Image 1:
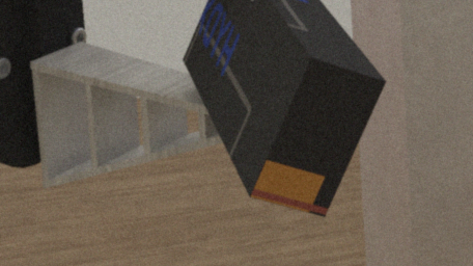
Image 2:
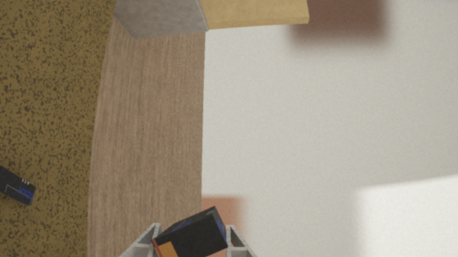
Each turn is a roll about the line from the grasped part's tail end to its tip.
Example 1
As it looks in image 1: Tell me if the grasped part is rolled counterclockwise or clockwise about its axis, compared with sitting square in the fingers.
clockwise
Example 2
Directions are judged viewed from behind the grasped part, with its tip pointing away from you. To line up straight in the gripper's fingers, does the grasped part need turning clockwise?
yes
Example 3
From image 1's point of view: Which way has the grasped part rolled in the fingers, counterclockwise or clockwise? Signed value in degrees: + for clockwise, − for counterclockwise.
+25
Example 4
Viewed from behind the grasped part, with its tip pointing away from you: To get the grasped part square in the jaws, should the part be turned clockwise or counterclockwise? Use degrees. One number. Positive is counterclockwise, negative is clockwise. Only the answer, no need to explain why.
-25
